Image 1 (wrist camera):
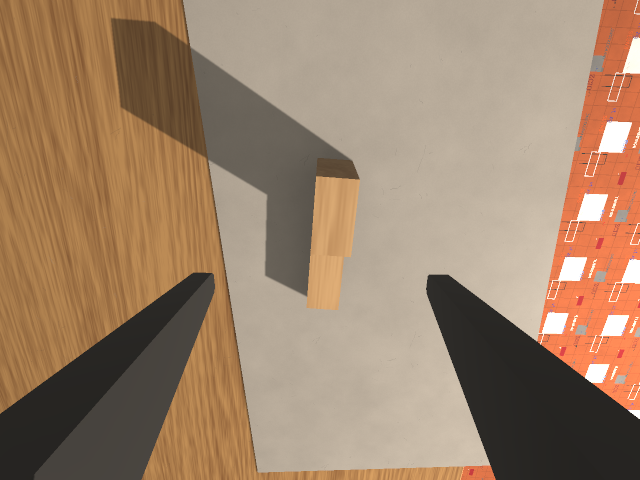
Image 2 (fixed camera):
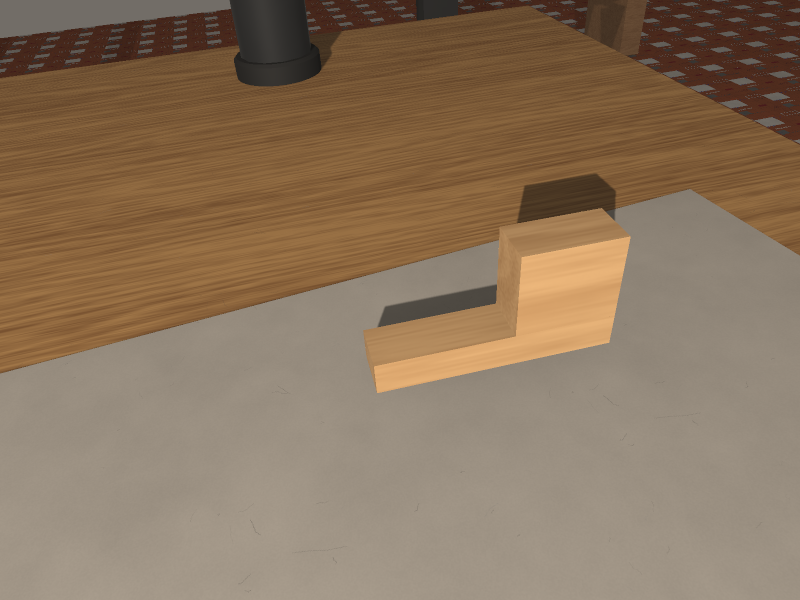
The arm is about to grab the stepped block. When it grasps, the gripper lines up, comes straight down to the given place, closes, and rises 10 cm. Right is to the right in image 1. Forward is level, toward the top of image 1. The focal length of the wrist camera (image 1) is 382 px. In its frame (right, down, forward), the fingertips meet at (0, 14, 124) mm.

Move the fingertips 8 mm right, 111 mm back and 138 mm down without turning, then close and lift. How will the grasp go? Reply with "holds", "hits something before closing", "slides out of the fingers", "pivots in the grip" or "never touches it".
never touches it

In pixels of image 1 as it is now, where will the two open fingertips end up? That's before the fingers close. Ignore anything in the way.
(286, 323) and (376, 324)

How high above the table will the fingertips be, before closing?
32 mm

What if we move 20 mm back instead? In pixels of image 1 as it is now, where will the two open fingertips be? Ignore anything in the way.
(220, 331) and (420, 333)

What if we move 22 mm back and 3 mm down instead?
(223, 332) and (418, 334)
